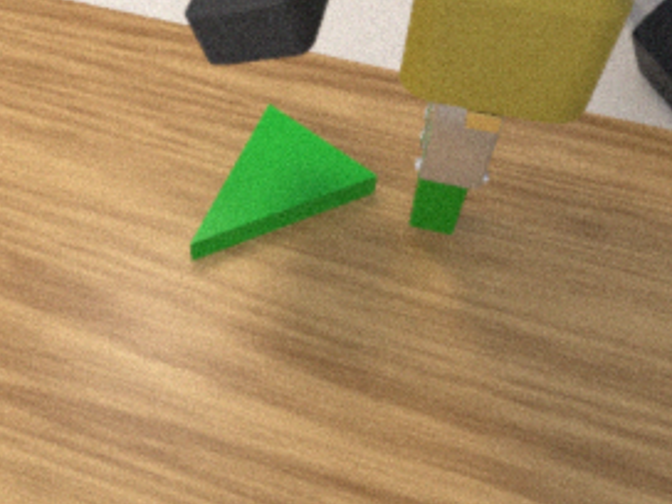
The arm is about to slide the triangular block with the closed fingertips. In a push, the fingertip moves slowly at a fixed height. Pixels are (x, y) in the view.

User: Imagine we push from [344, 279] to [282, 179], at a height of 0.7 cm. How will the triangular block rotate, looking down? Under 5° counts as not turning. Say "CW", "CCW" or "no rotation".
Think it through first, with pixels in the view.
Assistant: In the view, it goes mostly up.
The center of mass is at [280, 179].
The push's line passes through the center of mass.
Pushing up, through the center of mass, slides it with almost no turn.
Answer: no rotation
